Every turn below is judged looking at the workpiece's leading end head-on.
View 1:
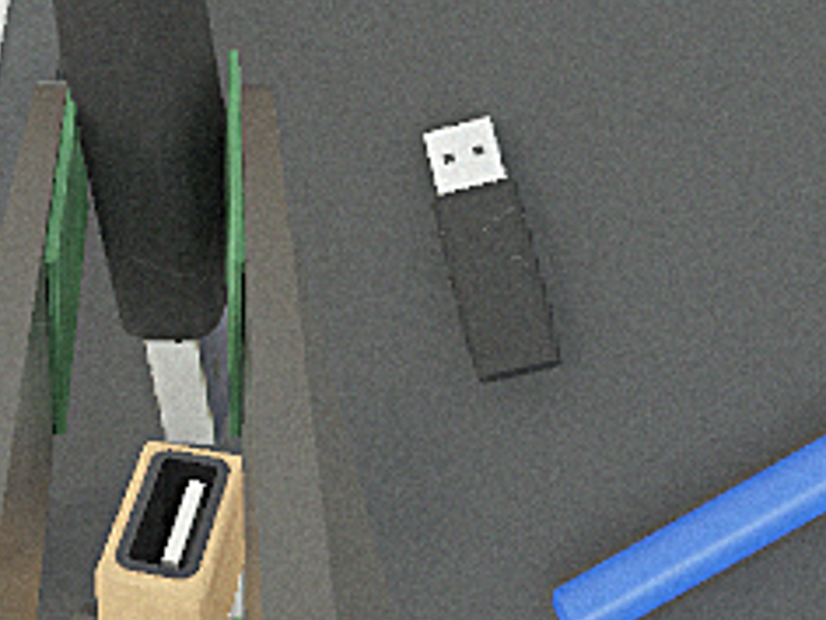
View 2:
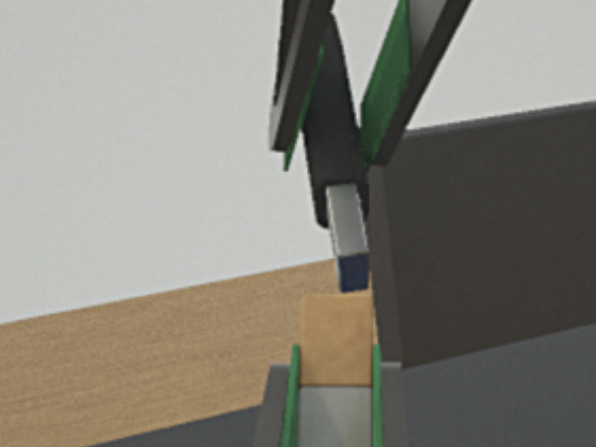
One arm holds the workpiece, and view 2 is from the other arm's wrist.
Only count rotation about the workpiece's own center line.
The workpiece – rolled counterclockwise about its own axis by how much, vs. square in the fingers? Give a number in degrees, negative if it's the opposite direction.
+14
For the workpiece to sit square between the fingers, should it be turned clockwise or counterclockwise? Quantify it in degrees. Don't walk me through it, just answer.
Clockwise, 14 degrees
